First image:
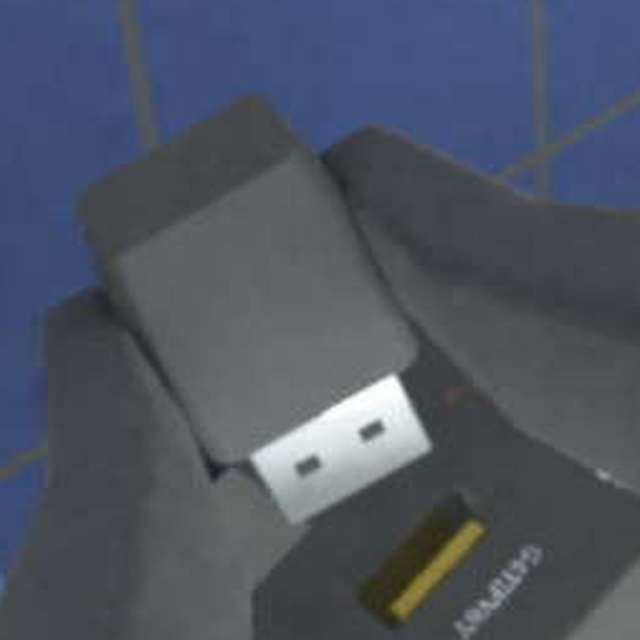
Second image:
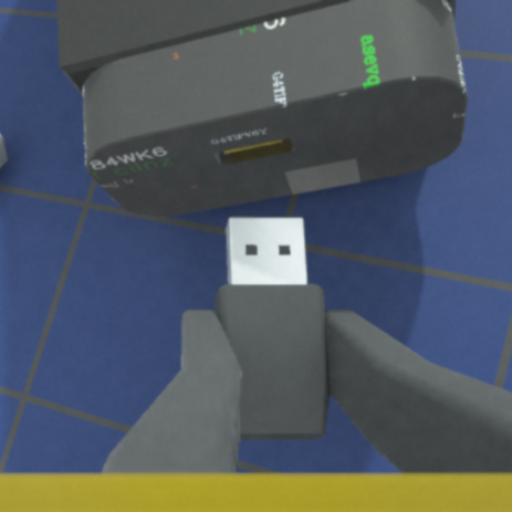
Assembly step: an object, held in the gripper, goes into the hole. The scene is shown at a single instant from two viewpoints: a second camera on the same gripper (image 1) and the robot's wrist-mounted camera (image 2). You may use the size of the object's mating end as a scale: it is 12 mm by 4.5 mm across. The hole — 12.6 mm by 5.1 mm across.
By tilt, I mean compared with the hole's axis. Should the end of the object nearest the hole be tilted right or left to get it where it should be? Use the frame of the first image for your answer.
right
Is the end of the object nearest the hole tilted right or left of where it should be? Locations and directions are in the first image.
left
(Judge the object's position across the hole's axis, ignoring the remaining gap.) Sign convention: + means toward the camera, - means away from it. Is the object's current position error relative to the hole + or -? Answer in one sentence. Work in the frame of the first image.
The error is -.
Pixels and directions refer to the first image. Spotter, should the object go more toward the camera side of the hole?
Yes
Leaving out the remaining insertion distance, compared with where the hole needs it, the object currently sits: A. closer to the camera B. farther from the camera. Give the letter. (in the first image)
B
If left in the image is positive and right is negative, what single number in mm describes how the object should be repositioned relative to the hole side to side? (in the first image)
-0.8 mm
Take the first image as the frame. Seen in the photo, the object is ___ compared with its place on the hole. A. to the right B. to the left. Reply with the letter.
B
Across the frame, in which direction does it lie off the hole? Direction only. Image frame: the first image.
left
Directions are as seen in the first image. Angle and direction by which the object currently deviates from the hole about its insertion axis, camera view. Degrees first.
19.8° clockwise
